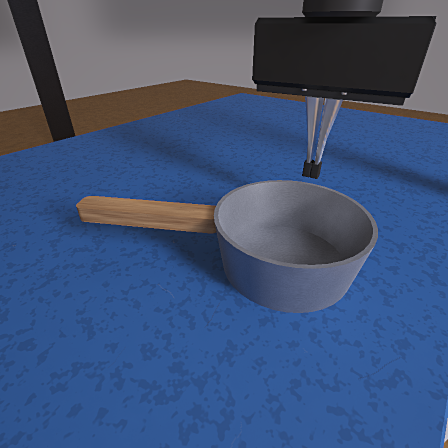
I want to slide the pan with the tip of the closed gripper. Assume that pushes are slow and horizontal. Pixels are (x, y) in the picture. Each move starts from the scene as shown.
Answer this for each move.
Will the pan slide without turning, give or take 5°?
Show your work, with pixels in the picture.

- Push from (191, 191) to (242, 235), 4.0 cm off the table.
Center of mass: (276, 244)
Looking along the push, its line passes 3.4 cm right of the center of mass.
Pushing on the right turns it counterclockwise.
Answer: No

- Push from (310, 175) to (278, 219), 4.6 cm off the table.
Center of mass: (276, 244)
The line of the push goes through the center of mass.
That leaves almost no lever to turn it.
Answer: Yes

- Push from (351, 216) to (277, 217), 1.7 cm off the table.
Center of mass: (276, 244)
Looking along the push, its line passes 4.7 cm right of the center of mass.
Pushing on the right turns it counterclockwise.
Answer: No
